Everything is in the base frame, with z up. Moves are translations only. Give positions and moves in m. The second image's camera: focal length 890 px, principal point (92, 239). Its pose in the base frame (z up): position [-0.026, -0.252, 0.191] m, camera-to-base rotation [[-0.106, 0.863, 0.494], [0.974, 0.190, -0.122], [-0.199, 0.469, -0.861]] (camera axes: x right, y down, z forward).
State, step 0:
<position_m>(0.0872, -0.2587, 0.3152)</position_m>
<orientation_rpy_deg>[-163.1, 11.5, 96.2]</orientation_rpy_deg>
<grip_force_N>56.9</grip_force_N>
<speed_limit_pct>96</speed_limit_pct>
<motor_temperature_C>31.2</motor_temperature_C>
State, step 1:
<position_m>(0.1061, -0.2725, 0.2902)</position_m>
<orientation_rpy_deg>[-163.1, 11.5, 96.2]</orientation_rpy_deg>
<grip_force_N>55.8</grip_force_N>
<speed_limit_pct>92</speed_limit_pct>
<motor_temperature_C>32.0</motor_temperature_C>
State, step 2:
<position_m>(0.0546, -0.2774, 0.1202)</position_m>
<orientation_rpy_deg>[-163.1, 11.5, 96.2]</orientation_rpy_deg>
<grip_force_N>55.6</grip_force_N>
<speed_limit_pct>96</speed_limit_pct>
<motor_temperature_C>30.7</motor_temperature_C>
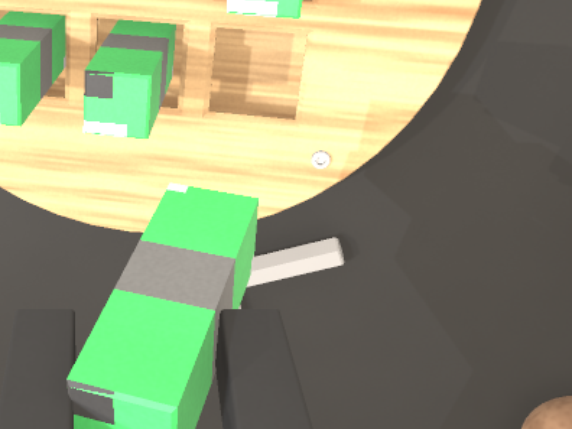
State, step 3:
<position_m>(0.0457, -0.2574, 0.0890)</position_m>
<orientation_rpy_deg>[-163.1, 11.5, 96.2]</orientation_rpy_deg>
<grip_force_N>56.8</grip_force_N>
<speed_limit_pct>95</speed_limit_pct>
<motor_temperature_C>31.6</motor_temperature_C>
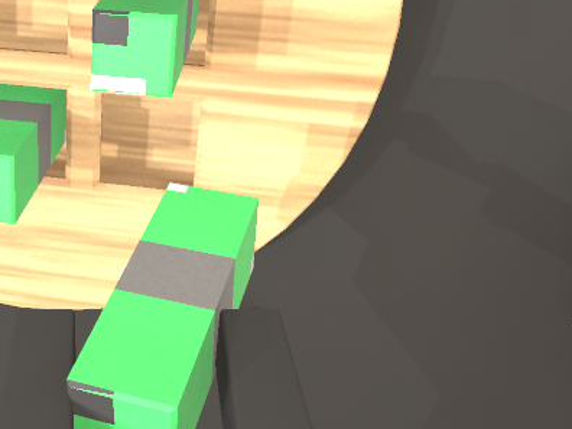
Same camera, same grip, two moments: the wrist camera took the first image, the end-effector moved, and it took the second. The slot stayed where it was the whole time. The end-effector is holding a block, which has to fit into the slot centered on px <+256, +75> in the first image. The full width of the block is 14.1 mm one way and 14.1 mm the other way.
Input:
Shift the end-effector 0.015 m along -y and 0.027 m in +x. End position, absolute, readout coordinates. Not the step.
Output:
(0.0727, -0.2724, 0.0890)
